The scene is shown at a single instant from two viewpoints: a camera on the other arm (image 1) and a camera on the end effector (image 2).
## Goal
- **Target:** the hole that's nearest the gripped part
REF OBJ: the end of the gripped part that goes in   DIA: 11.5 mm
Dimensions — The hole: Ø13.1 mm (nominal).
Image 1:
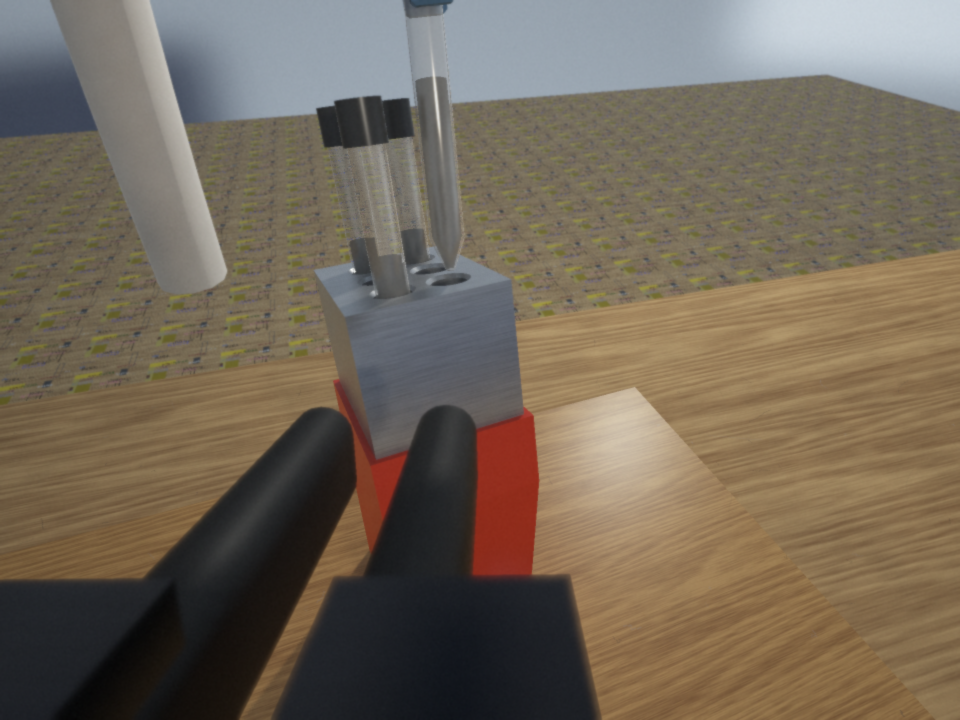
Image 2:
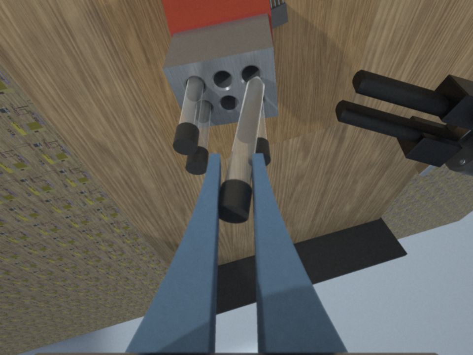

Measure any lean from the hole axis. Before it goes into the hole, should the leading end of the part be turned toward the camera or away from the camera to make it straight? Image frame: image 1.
away

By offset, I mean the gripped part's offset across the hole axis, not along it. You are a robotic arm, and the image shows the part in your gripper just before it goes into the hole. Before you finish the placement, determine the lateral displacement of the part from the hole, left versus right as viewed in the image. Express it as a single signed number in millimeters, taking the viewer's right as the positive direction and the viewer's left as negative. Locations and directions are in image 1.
+1 mm

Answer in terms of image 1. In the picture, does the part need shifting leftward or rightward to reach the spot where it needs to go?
It needs shifting leftward.

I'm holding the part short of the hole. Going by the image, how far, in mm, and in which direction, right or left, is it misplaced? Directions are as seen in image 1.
1 mm, right

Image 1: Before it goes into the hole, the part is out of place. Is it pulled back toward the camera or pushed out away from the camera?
Pulled back

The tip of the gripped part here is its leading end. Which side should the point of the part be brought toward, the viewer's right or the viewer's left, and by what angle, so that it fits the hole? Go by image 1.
The viewer's right, 2°

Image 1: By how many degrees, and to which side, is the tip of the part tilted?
2° to the left

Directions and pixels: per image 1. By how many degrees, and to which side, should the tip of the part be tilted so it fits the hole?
2° to the right
